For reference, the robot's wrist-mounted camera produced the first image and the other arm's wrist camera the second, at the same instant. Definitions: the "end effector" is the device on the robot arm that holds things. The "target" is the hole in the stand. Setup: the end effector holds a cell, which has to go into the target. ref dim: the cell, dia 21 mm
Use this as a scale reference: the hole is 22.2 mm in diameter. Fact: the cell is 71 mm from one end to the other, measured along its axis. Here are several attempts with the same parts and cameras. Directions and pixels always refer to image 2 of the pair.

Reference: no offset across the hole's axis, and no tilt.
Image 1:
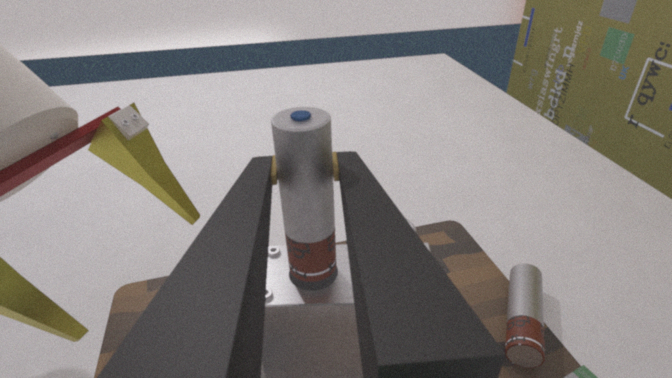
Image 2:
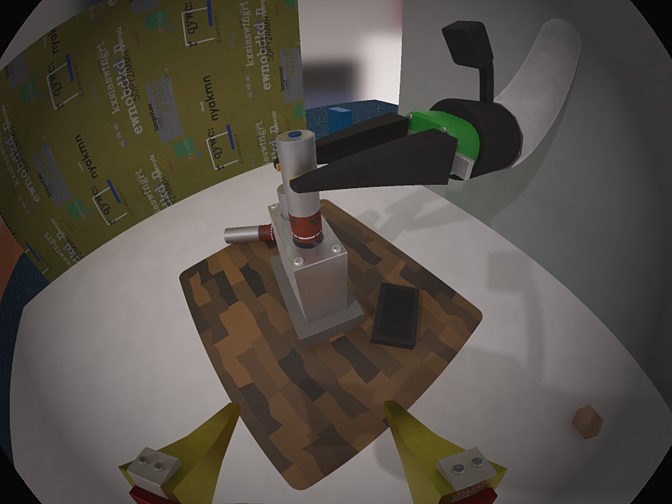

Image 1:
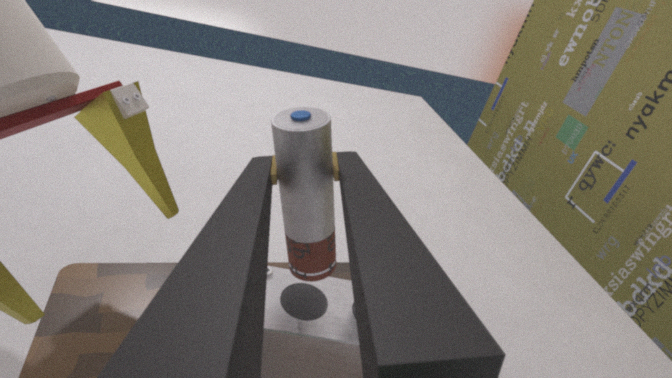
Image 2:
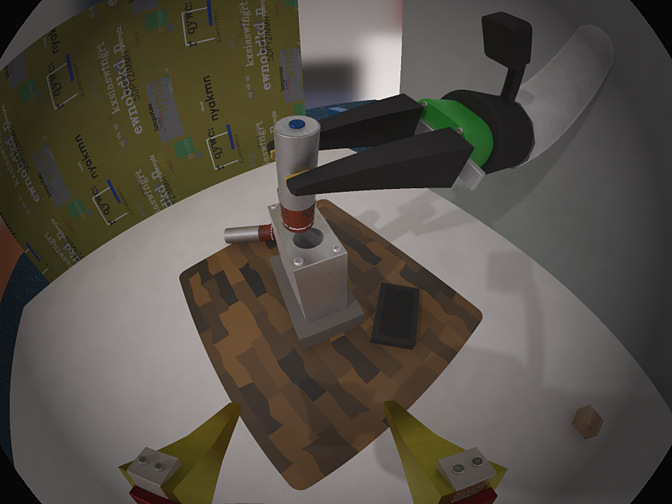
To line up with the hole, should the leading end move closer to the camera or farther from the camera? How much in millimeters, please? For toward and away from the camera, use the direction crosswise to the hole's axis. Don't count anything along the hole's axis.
1 mm farther
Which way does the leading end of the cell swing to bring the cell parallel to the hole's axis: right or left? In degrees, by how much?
5 degrees right

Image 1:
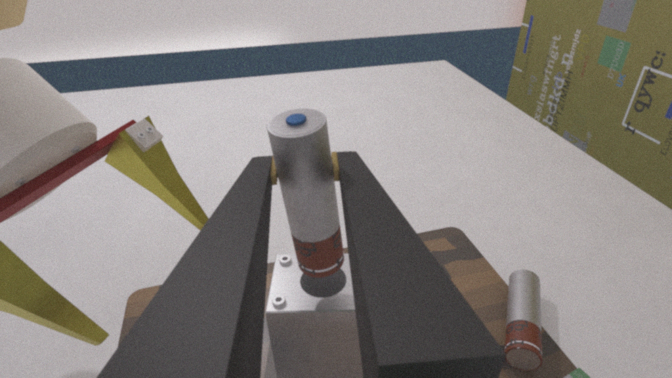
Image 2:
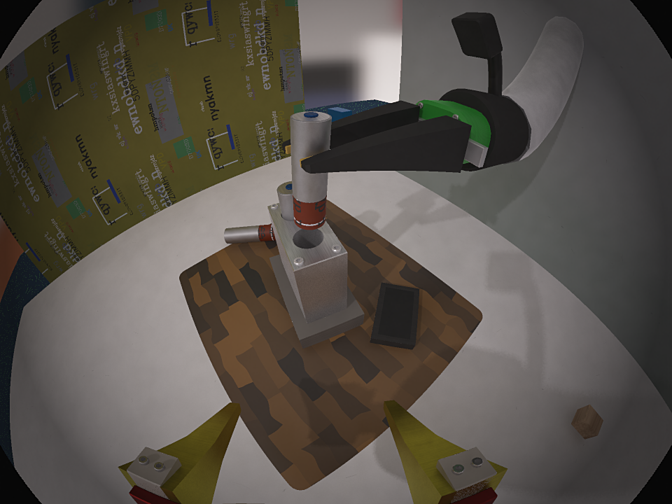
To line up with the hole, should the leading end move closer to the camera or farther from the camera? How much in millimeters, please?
1 mm closer
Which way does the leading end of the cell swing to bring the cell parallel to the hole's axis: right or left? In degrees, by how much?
5 degrees right
